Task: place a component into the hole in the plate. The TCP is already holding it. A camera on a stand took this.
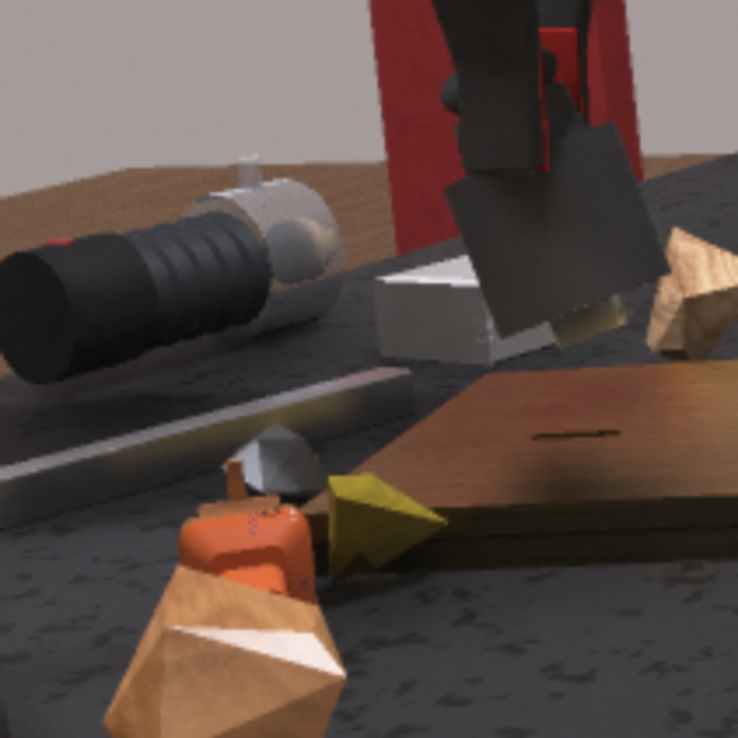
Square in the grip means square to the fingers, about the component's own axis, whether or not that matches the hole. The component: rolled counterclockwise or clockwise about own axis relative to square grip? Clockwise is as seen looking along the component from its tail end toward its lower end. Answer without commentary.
Clockwise
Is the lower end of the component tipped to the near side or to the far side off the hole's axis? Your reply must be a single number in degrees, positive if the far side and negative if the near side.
-10
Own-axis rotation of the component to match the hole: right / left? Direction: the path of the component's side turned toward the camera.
Right
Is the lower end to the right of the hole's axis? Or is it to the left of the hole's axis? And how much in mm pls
Right, 6.0 mm
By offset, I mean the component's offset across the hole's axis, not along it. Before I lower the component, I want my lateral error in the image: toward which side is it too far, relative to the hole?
The right.
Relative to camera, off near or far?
Far
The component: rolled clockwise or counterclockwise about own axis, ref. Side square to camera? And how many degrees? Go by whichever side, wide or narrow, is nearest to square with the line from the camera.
Clockwise, 34 deg
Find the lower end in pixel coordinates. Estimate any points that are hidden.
(597,334)
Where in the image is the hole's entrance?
(576,435)
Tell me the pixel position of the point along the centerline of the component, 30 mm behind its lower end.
(541,189)
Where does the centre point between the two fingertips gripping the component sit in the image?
(529,158)
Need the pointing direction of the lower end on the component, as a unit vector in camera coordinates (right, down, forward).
[0.36, 0.93, -0.07]
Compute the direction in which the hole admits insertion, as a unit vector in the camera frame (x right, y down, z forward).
[0.10, 0.99, 0.09]
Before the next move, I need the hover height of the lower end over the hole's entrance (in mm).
13.3 mm
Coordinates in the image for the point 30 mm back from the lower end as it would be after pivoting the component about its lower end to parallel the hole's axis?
(580,180)
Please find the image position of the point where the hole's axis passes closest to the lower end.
(568,364)
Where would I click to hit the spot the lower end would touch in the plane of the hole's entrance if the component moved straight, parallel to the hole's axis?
(604,402)
